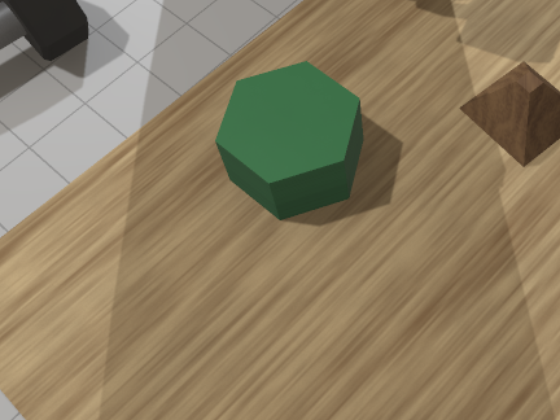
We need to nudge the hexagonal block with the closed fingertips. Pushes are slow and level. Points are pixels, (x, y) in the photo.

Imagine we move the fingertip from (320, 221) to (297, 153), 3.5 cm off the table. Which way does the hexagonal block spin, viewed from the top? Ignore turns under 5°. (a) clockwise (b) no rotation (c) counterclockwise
b
